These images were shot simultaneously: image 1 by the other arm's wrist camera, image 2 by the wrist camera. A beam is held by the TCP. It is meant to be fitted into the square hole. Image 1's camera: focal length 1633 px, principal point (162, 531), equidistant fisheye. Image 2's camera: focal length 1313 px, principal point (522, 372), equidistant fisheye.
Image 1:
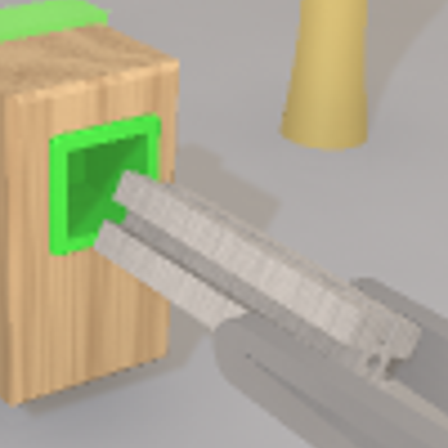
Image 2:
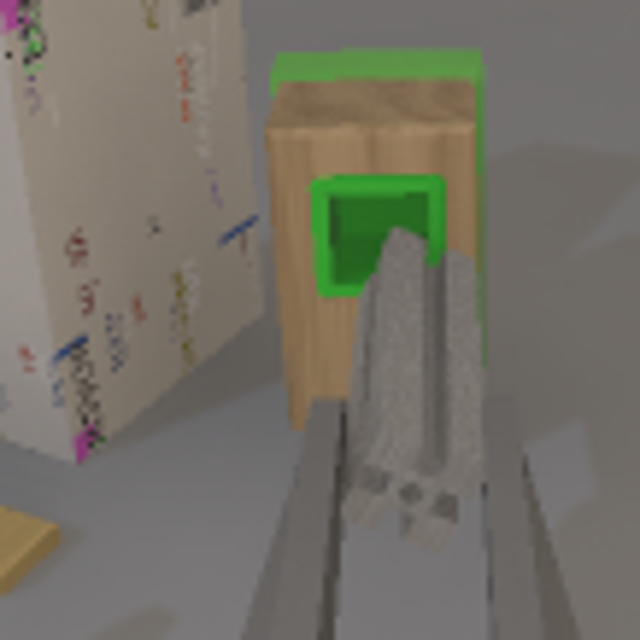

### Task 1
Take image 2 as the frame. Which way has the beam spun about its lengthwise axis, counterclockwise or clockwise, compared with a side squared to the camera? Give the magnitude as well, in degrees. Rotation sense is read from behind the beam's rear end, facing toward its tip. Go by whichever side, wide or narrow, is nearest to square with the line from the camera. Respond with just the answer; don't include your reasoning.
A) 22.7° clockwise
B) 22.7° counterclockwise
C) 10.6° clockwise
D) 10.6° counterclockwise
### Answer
A
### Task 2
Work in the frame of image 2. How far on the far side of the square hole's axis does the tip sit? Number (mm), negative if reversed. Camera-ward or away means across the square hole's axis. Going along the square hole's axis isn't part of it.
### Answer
6.4
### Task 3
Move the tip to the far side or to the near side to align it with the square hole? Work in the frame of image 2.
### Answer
near side
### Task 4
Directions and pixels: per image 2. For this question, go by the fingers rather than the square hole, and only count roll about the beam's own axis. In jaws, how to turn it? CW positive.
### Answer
-25.7°
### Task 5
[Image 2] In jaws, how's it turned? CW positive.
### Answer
+25.7°
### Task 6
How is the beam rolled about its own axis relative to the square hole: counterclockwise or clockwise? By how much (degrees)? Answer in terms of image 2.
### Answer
25.7° clockwise
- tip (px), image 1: (140, 217)
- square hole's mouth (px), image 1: (107, 186)
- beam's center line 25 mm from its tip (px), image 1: (226, 271)
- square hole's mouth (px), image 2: (379, 239)
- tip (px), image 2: (416, 279)
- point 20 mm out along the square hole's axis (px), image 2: (374, 294)
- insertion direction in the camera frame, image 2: [-0.06, -0.51, 0.86]
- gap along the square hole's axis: 1.5 mm
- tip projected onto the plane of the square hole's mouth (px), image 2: (416, 275)
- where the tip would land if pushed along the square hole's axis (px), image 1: (135, 214)
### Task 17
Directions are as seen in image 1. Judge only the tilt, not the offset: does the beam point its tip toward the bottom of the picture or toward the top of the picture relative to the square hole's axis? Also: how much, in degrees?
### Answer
0.0°
